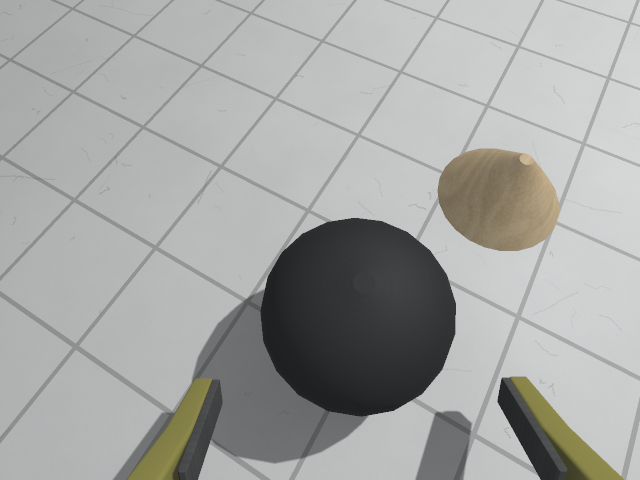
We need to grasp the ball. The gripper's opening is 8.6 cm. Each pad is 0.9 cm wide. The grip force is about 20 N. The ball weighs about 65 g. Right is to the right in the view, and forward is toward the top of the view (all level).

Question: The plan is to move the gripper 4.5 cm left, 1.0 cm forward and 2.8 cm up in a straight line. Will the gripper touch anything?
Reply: Yes.
